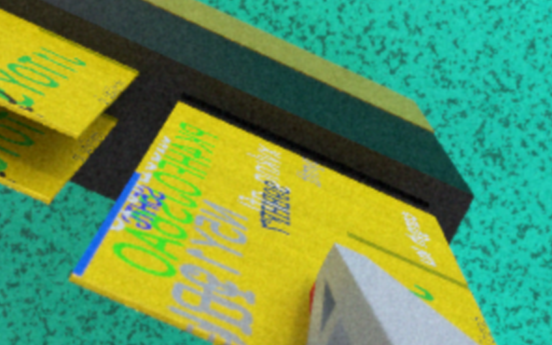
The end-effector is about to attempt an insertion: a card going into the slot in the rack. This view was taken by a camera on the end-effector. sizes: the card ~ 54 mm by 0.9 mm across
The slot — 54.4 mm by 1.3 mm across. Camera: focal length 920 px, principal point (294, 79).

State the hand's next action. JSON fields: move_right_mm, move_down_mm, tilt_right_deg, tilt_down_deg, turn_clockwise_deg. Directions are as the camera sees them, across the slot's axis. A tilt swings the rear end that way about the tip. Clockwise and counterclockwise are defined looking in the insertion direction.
{"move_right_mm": 0.0, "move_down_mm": -0.1, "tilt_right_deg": 0, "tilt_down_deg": 0, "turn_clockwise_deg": 0}
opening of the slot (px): (306, 150)
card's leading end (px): (307, 161)
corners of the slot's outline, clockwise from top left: (187, 93), (425, 201), (422, 206), (185, 99)
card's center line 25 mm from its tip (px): (309, 200)

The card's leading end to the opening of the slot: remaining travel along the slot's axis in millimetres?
Unclear from nearly end-on: roughly 0 to 12 mm. A look from the side would help.
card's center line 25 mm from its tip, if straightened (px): (309, 201)
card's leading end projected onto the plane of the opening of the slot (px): (306, 151)
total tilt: 0°
